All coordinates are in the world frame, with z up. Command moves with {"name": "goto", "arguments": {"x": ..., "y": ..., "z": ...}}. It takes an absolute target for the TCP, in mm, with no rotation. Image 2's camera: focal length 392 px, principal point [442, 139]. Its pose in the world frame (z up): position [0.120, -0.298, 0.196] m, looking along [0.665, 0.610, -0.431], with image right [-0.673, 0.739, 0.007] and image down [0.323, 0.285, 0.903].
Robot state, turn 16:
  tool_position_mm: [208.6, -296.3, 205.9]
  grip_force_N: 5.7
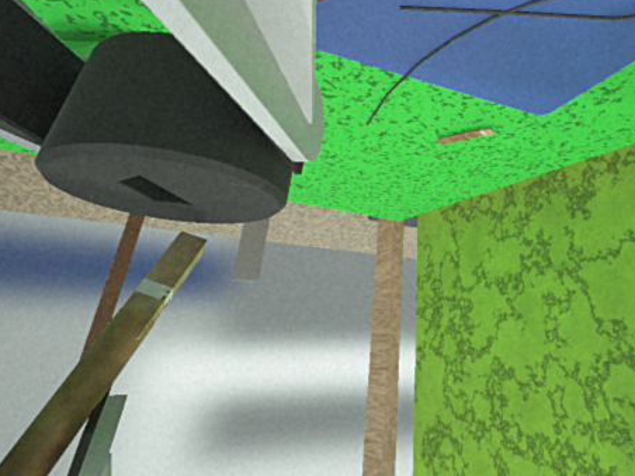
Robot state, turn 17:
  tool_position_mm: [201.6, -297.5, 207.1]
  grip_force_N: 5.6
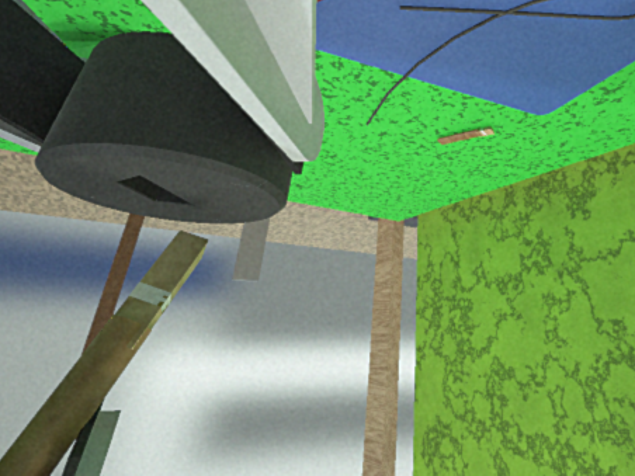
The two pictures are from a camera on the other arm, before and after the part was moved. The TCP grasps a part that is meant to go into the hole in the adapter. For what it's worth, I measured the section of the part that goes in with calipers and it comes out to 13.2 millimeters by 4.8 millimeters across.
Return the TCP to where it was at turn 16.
{"name": "goto", "arguments": {"x": 208.6, "y": -296.3, "z": 205.9}}
